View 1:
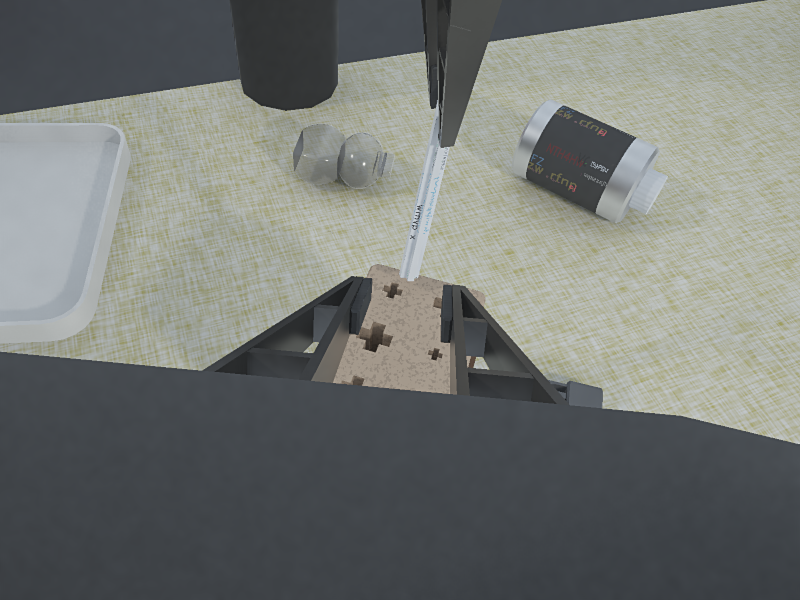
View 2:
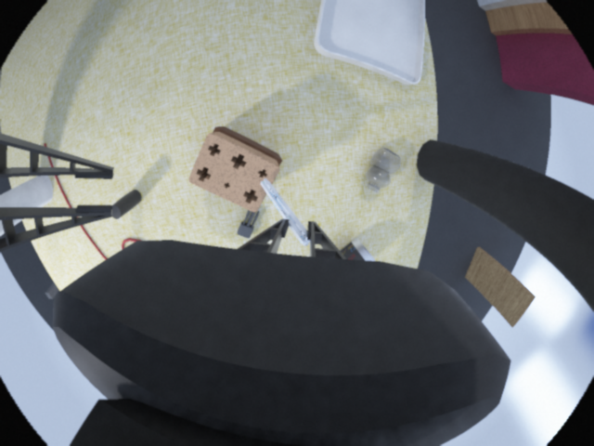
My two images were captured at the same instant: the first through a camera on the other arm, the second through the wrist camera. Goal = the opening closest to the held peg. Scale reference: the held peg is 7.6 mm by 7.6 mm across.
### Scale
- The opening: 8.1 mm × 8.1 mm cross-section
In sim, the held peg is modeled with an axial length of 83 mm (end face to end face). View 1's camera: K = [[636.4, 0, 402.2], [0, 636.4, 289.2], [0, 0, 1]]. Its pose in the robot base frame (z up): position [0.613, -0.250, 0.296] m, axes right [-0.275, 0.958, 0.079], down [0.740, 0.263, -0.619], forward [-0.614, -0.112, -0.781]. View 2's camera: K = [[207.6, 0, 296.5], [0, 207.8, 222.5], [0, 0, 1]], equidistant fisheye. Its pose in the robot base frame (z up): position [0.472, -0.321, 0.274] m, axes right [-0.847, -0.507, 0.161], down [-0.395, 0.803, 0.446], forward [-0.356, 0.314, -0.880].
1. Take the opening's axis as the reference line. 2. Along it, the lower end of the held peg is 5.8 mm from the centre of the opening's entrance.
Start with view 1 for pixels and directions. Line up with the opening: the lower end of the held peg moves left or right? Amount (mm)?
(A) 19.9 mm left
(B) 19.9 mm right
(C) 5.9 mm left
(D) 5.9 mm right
C
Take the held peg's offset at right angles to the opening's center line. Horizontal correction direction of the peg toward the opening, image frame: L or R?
L
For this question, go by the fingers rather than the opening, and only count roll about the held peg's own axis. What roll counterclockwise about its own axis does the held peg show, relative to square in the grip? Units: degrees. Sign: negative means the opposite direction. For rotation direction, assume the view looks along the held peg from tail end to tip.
-5.5
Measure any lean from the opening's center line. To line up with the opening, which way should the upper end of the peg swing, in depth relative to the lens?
Toward the lens
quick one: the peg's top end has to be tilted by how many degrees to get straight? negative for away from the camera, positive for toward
+19.2°
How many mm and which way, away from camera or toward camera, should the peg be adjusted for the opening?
3.3 mm toward the camera.
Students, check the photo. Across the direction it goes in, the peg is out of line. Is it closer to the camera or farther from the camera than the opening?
Farther
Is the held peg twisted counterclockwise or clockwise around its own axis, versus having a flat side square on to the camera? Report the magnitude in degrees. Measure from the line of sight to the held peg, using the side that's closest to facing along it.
20.2 deg counterclockwise
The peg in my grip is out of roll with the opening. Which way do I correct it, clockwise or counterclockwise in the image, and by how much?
Clockwise, by 26.5°.
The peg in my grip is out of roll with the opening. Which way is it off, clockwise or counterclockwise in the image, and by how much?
Counterclockwise, by 26.5°.
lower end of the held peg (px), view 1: x=408, y=277
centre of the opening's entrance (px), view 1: x=392, y=290
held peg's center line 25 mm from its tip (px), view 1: x=420, y=223
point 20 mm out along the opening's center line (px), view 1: x=395, y=258
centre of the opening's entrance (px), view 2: x=262, y=173
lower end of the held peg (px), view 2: x=264, y=182
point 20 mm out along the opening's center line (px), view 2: x=263, y=179
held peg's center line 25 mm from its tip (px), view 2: x=273, y=195
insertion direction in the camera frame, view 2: [-0.16, -0.45, 0.88]
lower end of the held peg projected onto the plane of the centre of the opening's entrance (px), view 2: x=264, y=180
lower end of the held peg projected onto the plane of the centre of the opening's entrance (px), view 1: x=407, y=285
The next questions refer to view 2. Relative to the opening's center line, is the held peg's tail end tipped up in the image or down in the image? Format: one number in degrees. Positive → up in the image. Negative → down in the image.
-11.2
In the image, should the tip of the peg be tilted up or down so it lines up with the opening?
down
